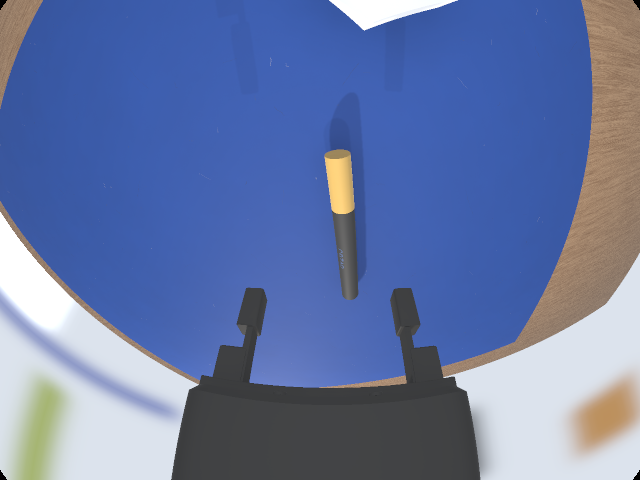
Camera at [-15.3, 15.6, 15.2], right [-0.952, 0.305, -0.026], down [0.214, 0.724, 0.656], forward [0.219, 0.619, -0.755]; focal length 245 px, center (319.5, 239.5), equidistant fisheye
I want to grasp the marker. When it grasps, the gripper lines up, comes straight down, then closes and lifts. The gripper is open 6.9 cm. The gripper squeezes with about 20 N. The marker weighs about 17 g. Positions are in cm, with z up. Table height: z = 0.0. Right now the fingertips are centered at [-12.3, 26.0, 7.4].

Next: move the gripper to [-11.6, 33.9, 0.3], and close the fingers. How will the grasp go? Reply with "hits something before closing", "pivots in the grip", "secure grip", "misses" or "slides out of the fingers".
secure grip

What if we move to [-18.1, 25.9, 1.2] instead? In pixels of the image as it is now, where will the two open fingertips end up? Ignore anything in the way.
[359, 205] and [450, 207]

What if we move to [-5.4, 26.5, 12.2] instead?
[163, 373] and [270, 393]
